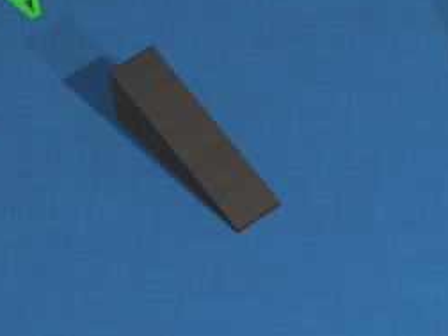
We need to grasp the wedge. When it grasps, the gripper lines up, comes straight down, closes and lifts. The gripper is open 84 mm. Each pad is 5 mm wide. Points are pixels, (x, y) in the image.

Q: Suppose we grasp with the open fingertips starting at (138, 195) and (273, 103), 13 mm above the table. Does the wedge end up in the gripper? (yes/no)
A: yes
